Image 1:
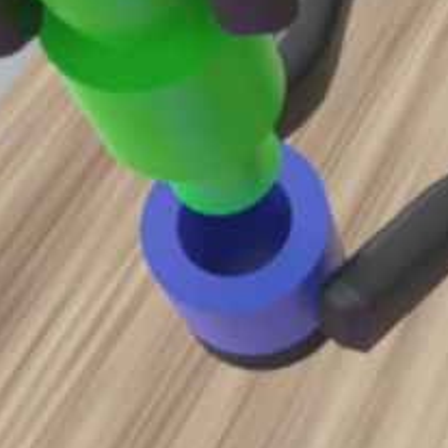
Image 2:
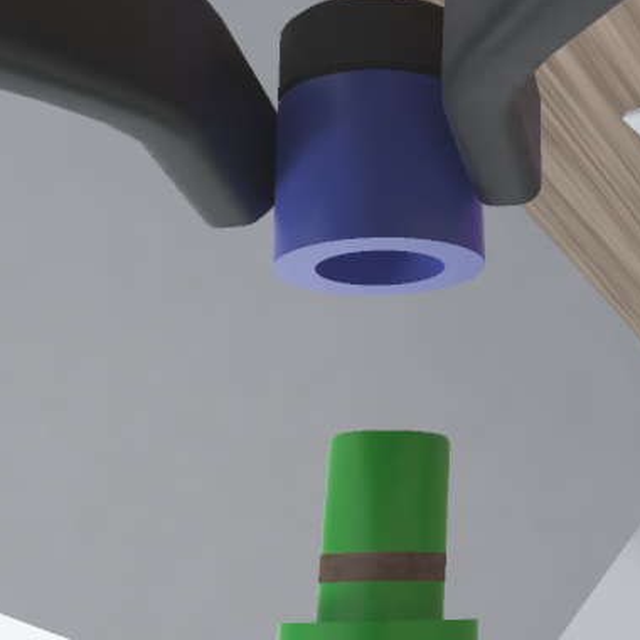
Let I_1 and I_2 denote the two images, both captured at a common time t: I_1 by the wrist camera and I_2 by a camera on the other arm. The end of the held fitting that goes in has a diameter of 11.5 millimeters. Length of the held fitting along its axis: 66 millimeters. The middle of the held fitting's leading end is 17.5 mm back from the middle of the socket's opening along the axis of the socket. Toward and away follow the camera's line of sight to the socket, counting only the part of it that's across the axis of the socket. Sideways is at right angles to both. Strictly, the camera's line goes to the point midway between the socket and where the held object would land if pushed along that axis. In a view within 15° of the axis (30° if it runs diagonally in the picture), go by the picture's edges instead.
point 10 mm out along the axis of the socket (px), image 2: [380, 365]
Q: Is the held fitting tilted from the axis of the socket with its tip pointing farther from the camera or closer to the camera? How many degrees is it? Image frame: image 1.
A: 3.2° closer
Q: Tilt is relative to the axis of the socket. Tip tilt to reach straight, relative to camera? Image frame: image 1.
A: 3.2° away from the camera.
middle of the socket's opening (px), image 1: [234, 220]
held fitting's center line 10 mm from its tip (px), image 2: [384, 546]
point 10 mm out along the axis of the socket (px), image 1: [219, 189]
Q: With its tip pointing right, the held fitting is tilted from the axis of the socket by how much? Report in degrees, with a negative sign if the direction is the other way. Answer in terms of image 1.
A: +1.1
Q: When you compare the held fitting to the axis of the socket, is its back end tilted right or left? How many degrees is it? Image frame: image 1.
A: 1.1° left
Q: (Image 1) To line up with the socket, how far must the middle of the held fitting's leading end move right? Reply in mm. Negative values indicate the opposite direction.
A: -1.7
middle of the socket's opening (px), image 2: [380, 268]
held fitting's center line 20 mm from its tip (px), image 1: [181, 76]
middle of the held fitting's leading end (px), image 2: [390, 437]
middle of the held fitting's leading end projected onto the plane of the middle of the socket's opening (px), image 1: [251, 220]
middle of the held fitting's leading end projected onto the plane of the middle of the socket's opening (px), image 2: [390, 264]
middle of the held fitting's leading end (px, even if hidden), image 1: [225, 163]
